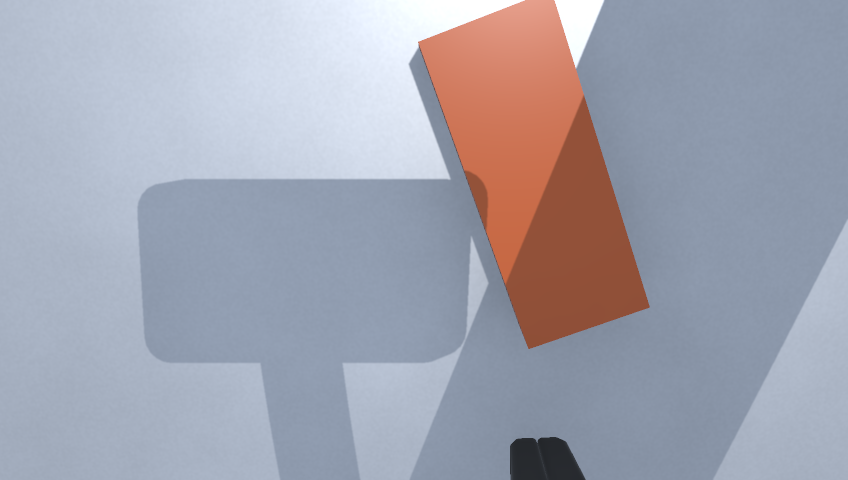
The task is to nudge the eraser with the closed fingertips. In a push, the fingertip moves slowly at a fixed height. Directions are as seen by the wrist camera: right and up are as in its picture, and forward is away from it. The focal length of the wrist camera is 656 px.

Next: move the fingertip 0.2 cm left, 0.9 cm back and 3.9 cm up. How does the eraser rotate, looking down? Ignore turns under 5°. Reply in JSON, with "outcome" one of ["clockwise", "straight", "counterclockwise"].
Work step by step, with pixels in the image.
The push goes from [536, 449] to [533, 247].
In the image, it goes mostly up.
The center of mass is at [533, 175].
The push's line passes through the center of mass.
Pushing up, through the center of mass, slides it with almost no turn.
Answer: {"outcome": "straight"}

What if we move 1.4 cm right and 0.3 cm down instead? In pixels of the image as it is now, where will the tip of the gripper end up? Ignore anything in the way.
[612, 465]
